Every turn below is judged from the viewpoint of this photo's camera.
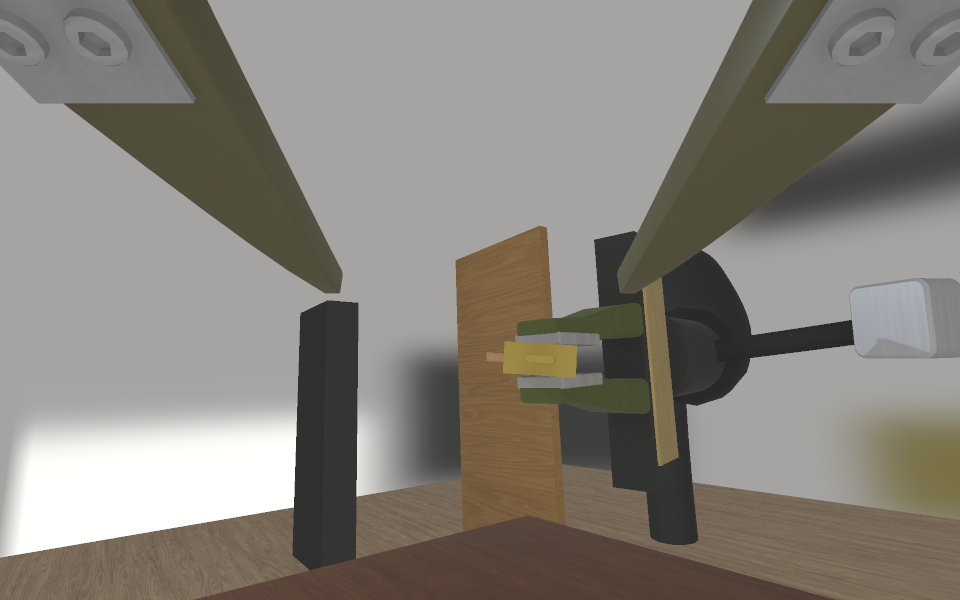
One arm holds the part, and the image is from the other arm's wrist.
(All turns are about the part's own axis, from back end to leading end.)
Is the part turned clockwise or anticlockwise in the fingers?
clockwise
